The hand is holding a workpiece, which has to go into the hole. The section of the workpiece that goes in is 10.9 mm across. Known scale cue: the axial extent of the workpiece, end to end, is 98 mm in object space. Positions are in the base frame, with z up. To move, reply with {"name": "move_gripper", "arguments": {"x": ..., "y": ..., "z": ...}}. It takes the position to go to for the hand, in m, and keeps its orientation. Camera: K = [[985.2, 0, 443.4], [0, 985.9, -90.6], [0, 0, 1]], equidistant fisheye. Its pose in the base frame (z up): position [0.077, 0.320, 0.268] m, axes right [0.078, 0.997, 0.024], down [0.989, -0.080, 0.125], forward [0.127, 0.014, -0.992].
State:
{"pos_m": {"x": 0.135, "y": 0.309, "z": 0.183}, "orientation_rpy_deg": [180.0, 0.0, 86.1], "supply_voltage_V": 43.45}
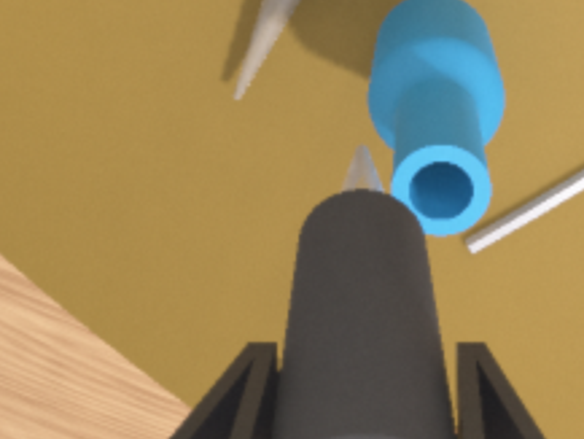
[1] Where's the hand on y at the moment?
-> 0.309 m
